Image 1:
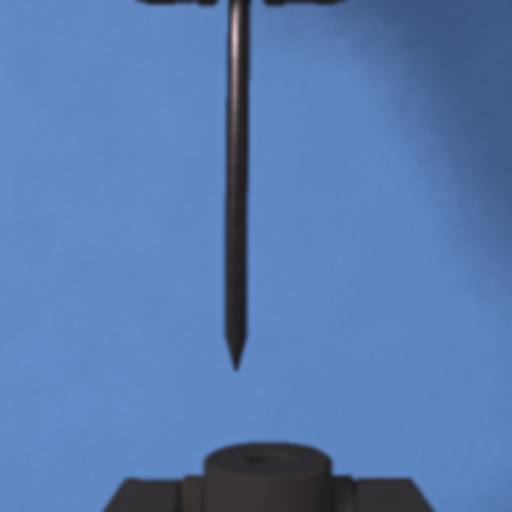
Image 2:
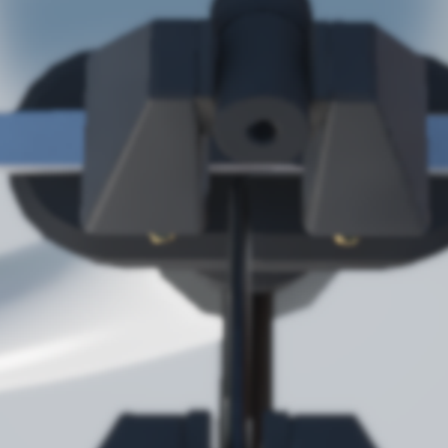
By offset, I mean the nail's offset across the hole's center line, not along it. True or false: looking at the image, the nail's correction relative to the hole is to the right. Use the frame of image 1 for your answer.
True
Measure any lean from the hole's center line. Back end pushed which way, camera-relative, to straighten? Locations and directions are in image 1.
Toward the camera.
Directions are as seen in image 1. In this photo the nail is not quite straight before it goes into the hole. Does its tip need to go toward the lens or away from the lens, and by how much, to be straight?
Away from the lens, 4.1°
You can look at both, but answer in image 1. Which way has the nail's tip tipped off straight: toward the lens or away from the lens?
Toward the lens, by 4.1°.
